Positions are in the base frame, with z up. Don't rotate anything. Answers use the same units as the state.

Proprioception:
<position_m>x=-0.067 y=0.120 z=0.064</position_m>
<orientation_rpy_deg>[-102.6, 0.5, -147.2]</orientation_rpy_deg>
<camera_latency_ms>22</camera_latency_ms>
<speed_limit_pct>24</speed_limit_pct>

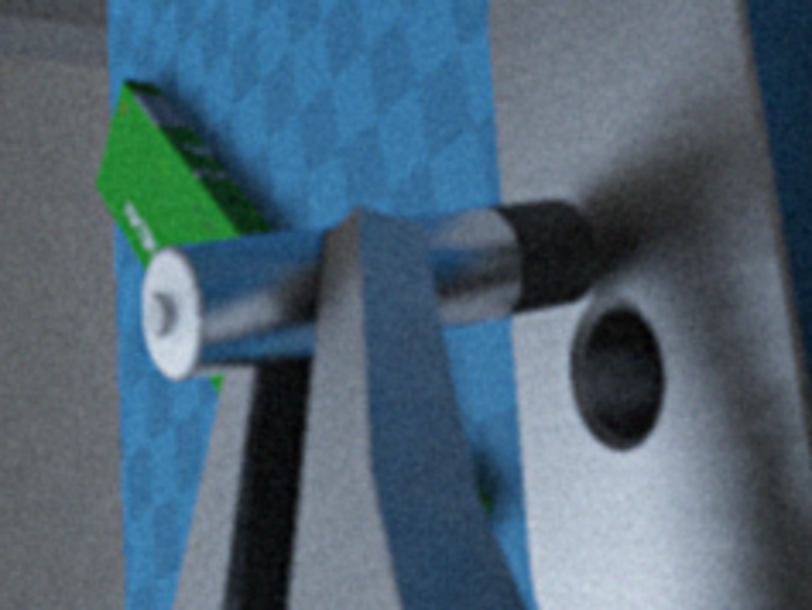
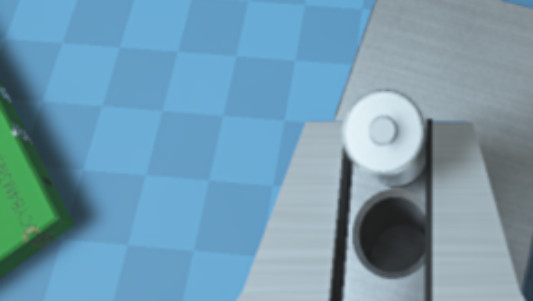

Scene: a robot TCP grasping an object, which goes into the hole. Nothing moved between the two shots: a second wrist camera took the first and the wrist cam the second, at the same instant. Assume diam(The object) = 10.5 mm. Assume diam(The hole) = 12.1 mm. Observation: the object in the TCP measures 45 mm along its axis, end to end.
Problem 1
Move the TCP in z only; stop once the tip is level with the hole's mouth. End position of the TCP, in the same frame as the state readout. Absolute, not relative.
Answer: x=-0.067 y=0.120 z=0.061
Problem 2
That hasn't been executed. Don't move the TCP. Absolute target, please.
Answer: x=-0.067 y=0.120 z=0.064
